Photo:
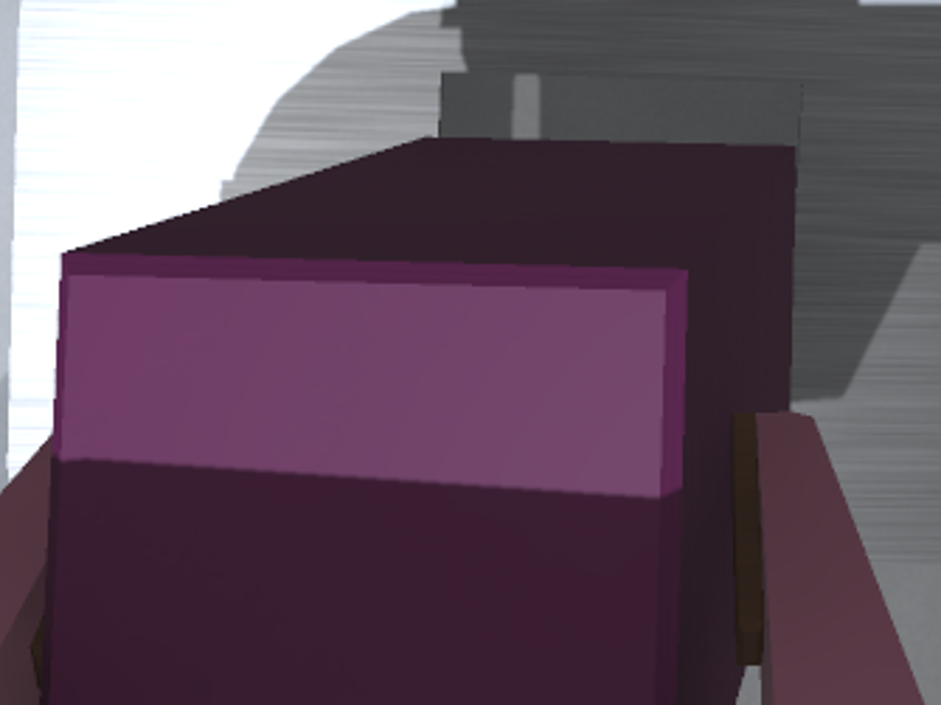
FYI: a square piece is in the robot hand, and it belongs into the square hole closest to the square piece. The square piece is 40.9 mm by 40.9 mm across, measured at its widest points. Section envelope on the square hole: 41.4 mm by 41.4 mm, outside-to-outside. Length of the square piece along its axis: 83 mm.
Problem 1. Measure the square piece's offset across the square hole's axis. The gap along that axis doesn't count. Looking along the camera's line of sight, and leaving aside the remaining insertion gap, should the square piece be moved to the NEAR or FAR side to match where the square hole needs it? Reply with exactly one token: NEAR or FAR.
NEAR
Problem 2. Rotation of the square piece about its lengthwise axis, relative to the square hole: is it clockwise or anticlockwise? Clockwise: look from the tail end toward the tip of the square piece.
Anticlockwise
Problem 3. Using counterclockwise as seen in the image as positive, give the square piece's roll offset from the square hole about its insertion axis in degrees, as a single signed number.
2
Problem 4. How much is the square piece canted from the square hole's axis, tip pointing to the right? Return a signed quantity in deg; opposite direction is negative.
9
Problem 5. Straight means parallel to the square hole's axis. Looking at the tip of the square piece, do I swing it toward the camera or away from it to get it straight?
Toward
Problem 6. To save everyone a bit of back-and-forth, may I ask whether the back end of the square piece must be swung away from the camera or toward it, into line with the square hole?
Away
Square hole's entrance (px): [615, 253]
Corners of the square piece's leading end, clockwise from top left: [438, 146], [786, 155], [777, 513], [425, 502]
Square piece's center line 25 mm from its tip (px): [556, 380]
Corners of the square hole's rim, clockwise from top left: [440, 71], [802, 84], [783, 429], [426, 425]
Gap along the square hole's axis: 13 mm
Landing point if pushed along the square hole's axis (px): [611, 292]
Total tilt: 11°
